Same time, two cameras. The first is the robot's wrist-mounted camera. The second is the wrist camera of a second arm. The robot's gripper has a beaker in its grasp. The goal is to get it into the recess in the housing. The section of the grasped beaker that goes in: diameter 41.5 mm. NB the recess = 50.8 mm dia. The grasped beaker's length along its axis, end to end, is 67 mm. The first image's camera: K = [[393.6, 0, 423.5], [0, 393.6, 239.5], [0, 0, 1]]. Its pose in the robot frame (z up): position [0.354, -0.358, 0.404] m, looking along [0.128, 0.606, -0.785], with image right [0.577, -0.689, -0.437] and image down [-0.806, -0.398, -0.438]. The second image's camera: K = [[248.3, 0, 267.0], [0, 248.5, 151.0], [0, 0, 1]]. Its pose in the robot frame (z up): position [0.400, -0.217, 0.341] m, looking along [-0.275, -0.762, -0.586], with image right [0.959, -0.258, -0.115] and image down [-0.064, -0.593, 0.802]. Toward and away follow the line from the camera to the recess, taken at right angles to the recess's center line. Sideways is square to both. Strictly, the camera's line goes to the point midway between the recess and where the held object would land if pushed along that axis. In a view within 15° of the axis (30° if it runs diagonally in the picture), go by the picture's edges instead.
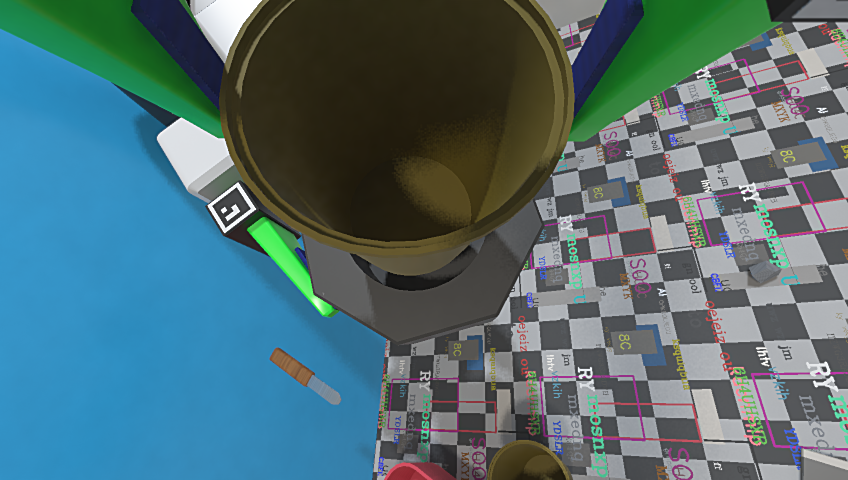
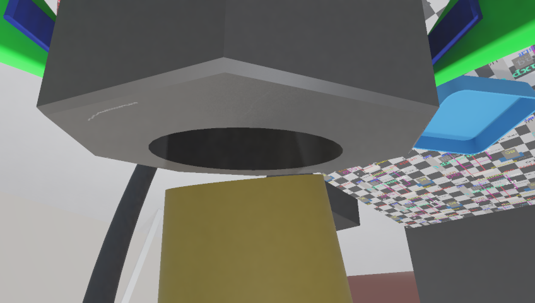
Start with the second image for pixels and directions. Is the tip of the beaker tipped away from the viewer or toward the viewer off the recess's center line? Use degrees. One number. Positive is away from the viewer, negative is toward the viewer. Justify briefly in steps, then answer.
If it were straight, the beaker would be seen about 84° from end-on
It's seen about 88° from end-on
Its tail end leans 88 - 84 = 4° away from the viewer, so its tip points toward the viewer
Final answer: -4
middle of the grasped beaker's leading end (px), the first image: (410, 212)
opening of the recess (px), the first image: (413, 217)
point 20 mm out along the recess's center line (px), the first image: (404, 197)
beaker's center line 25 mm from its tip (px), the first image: (407, 183)
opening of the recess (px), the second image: (248, 156)
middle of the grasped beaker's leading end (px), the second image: (246, 183)
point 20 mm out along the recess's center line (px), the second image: (247, 231)
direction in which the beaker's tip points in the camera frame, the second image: [-0.10, -0.98, 0.16]
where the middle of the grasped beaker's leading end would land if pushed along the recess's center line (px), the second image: (247, 156)
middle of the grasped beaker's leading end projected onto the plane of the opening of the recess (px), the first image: (413, 219)
